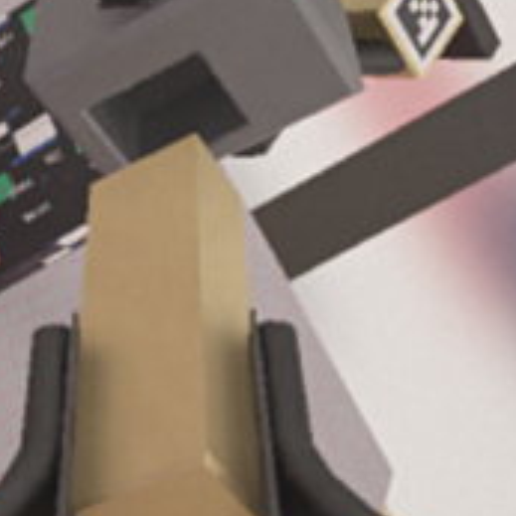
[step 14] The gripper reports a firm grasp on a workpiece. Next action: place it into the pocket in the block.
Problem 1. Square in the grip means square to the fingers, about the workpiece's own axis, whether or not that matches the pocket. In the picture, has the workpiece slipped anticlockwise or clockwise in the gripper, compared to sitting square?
anticlockwise

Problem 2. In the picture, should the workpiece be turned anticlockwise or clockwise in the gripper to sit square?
clockwise
